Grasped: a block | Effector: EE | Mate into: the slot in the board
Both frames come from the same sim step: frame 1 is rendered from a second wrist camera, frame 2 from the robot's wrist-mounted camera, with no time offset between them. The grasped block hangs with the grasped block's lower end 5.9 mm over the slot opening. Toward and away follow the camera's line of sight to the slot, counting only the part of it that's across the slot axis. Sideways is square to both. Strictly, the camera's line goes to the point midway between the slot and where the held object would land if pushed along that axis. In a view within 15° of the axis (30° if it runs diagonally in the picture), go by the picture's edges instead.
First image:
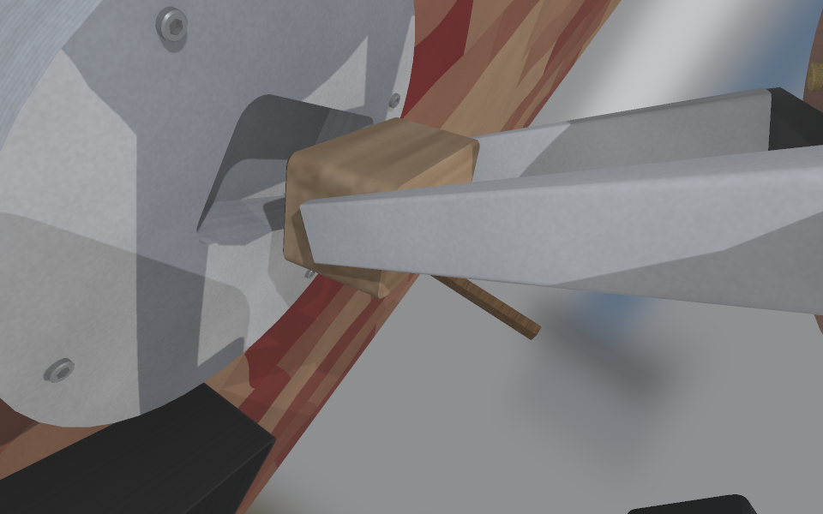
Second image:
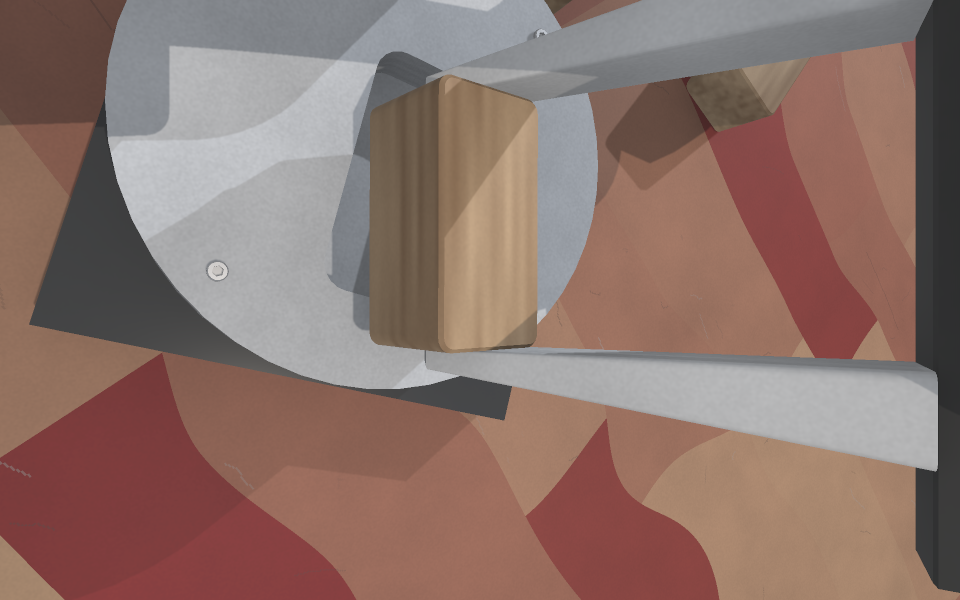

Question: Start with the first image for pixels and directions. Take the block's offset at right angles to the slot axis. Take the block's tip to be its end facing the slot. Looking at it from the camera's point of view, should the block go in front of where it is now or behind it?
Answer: front
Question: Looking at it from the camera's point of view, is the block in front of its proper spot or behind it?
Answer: behind
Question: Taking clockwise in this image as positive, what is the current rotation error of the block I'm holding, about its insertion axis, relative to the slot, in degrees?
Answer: -15.1°
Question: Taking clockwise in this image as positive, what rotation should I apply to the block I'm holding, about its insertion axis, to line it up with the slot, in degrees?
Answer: +15.1°
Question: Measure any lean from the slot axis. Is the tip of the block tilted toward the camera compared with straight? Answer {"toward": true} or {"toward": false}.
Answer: {"toward": false}
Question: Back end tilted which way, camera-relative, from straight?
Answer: Toward the camera.
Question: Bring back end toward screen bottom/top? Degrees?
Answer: Toward screen bottom, 11.8°
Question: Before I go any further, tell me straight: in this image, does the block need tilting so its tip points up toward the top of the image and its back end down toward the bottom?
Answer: Yes
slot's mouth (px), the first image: (301, 171)
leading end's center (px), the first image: (346, 180)
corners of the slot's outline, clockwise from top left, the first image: (249, 89), (378, 118), (330, 219), (187, 249)
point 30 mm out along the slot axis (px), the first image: (411, 242)
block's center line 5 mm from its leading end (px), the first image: (363, 186)
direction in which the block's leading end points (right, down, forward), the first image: [-0.89, -0.33, 0.30]
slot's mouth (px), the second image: (417, 184)
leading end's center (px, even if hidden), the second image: (417, 230)
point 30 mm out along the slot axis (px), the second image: (477, 154)
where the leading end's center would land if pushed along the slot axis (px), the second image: (408, 232)
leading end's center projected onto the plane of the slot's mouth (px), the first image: (326, 168)
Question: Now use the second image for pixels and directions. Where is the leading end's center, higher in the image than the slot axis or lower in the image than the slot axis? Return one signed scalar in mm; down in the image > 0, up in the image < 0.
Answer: +9
